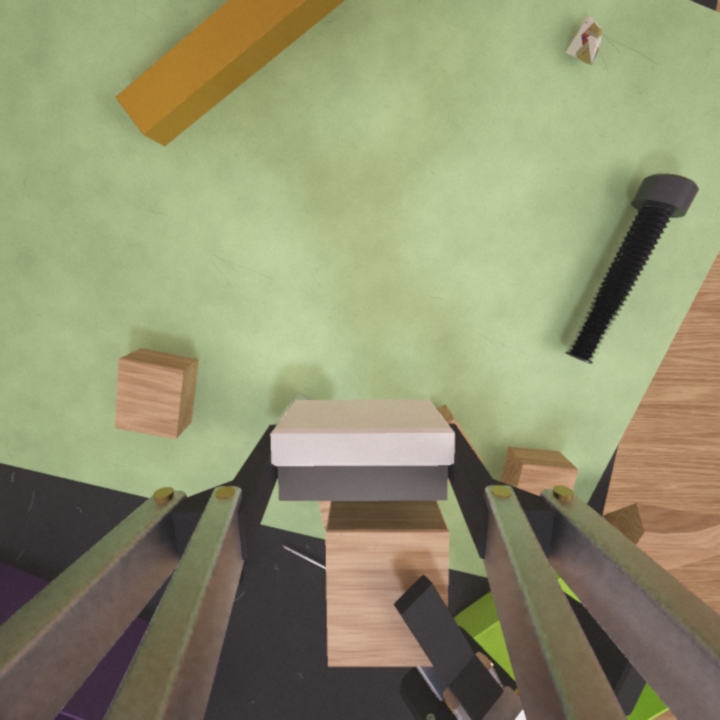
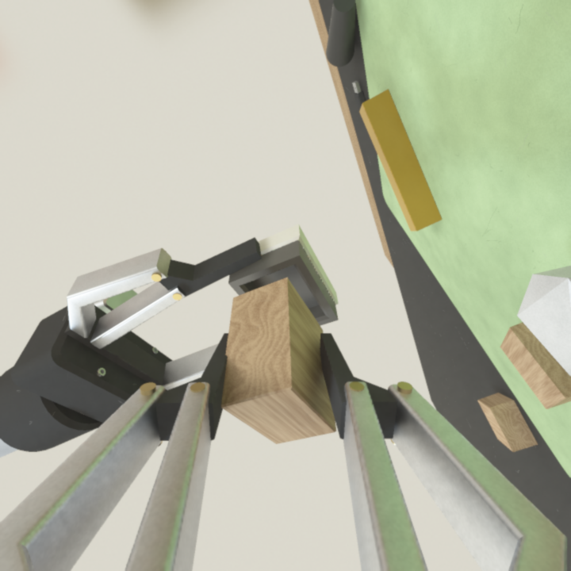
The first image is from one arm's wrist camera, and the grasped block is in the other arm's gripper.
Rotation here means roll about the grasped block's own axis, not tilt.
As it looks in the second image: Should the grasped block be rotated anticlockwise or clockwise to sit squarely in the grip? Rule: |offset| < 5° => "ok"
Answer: Clockwise
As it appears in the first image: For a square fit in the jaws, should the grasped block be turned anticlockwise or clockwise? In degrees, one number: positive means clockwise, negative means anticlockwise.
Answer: -27
